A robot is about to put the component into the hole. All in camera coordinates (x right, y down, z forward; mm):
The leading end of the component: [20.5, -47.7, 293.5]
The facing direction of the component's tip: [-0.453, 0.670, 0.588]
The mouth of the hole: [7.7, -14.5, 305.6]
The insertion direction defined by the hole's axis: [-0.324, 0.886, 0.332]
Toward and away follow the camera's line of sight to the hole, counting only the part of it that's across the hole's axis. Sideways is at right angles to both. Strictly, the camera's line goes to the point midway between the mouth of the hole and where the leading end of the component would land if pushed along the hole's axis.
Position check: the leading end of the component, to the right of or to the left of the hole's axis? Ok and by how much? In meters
right, 0.001 m
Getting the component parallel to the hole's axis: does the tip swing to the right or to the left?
right
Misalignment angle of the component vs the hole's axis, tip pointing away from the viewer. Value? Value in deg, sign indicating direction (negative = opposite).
17
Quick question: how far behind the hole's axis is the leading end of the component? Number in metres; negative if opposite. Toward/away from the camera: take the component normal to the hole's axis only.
0.000
